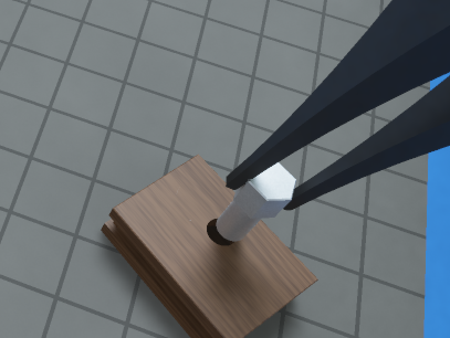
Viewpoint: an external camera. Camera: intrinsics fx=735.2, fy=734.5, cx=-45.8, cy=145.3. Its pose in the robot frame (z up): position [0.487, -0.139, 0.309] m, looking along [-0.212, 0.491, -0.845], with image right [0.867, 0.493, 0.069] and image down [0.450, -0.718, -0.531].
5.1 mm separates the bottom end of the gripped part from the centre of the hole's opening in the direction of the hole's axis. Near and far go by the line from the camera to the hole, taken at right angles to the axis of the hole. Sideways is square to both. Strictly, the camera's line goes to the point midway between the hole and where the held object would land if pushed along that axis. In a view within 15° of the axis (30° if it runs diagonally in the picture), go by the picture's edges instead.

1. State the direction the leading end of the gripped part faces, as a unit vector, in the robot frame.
[0.00, 0.00, -1.00]

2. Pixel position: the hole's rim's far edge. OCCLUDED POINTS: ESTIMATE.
(229, 222)

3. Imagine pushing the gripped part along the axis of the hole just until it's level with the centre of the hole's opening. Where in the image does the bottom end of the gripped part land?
(226, 233)

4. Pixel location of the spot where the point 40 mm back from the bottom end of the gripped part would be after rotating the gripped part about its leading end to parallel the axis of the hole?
(270, 183)

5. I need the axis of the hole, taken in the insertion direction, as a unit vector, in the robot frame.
[0.00, 0.00, -1.00]

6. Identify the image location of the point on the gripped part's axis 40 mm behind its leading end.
(270, 183)

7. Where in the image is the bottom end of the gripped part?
(230, 228)

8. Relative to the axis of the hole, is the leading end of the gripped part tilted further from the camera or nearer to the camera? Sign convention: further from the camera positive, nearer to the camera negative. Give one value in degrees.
0

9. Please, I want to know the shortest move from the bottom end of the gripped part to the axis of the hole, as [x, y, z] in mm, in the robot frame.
[-2.0, -0.6, 0.0]

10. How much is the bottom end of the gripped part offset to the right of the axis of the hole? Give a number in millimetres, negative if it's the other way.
1.8

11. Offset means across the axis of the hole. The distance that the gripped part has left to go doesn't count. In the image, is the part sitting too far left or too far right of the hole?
Right

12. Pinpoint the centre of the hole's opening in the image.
(221, 232)

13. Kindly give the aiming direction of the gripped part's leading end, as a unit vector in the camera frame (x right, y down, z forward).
[-0.07, 0.53, 0.84]
